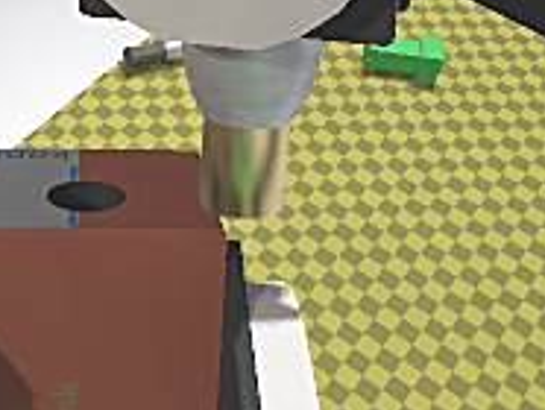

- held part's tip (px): (241, 203)
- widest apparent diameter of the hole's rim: 79 px
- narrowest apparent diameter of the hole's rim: 31 px
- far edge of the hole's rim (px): (89, 180)
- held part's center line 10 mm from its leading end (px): (248, 85)
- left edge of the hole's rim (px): (46, 194)
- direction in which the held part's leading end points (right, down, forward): [-0.01, 0.96, 0.29]
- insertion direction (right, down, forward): [-0.01, 0.96, 0.29]
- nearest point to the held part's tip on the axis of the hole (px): (86, 149)
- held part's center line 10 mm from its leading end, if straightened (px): (248, 85)
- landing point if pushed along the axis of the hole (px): (237, 254)

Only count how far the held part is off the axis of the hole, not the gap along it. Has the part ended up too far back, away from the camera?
No

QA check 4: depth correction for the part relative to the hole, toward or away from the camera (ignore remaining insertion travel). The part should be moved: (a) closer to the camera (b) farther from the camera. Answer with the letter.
b

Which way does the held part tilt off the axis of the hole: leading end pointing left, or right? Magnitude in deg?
0°

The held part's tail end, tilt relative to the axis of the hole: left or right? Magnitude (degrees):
0°
